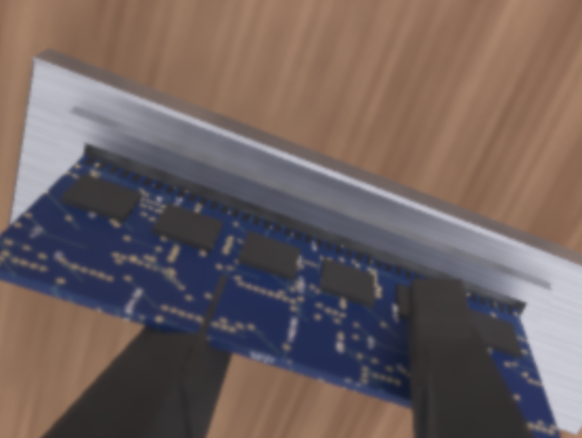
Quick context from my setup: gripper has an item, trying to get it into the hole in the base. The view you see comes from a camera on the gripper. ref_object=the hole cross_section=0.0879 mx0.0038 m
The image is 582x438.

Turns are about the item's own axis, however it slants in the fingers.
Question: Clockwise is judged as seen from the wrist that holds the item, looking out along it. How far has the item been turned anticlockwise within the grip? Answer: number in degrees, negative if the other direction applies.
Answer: -20
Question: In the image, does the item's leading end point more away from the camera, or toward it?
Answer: Away
